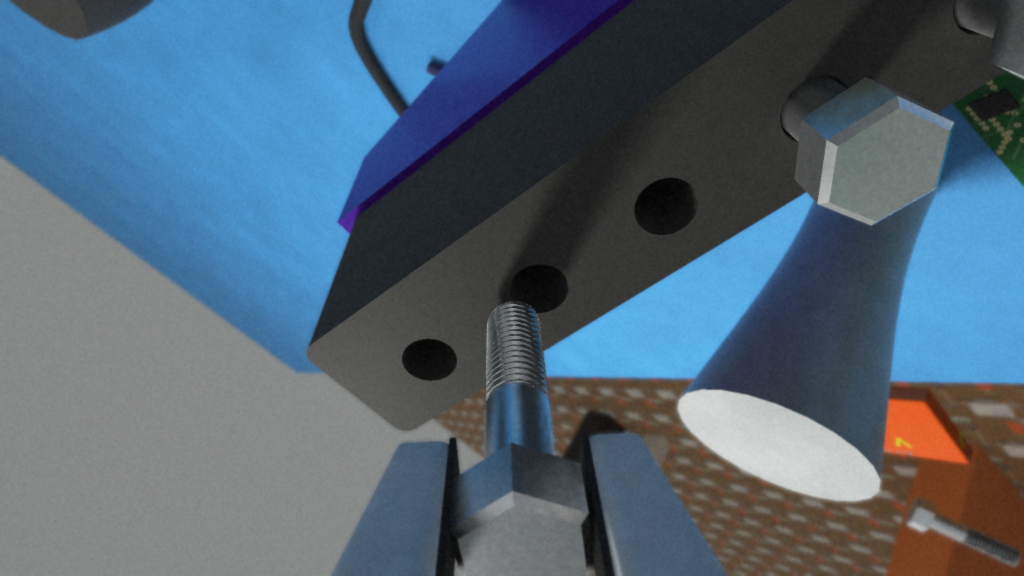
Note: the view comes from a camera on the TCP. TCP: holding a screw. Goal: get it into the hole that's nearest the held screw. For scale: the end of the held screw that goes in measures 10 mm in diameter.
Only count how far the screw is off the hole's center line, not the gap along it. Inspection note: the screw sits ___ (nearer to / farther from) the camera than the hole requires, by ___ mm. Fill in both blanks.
Farther from, 5 mm
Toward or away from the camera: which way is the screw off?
Away from the camera
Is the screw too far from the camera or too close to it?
Too far from the camera, by 5 mm.
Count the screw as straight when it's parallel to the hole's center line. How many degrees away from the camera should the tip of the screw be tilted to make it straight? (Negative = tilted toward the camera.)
-7°
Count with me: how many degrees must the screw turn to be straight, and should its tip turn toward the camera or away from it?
7 degrees, toward the camera.
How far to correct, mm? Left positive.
-5 mm
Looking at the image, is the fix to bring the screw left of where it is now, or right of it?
The fix is to bring it right.
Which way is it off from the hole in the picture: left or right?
Left
